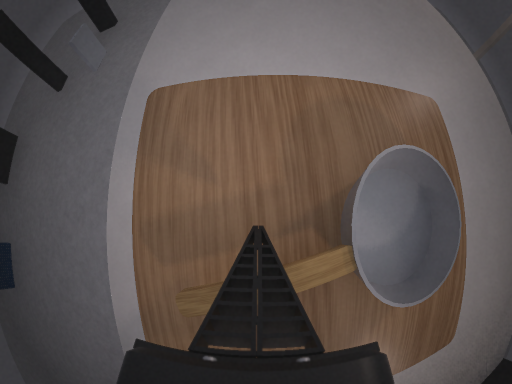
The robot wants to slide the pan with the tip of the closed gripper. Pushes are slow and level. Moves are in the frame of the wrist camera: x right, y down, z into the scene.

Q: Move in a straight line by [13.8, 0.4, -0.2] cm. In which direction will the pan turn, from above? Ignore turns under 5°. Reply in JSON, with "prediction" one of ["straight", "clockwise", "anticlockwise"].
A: {"prediction": "straight"}
